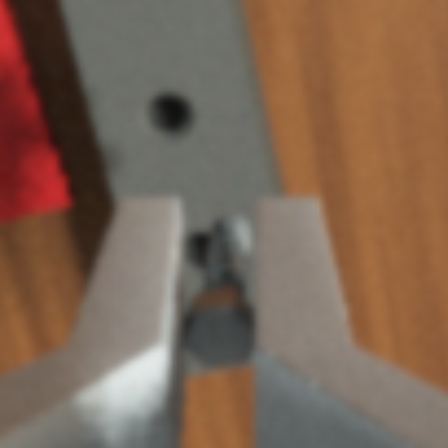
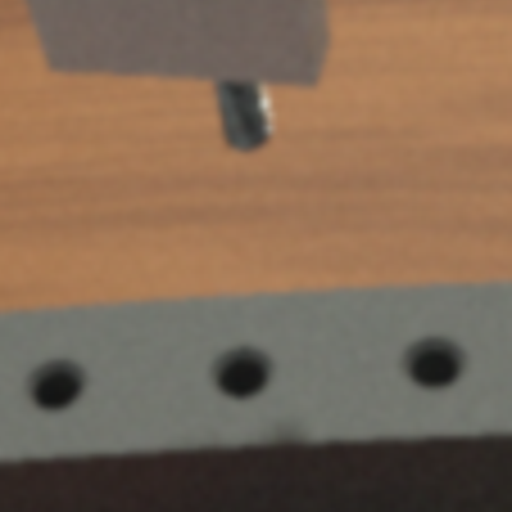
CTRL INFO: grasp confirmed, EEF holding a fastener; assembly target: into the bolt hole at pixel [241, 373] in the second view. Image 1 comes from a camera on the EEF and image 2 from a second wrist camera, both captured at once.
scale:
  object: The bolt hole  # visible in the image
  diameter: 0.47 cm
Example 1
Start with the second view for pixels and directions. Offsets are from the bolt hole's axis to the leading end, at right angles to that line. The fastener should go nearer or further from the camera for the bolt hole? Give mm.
Nearer, 6.5 mm.
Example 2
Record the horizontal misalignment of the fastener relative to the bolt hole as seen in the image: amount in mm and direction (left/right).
4.5 mm right
